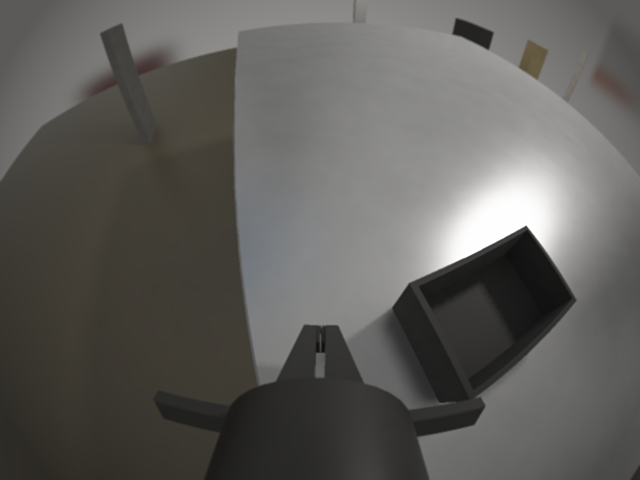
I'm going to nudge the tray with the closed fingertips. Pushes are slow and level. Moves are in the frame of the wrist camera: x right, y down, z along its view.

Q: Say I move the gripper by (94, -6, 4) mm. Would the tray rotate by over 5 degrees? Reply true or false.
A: false

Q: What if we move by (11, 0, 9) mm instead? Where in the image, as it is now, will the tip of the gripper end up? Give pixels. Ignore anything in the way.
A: (340, 325)

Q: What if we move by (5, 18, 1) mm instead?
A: (329, 359)

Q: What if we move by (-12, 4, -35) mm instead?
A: (292, 364)
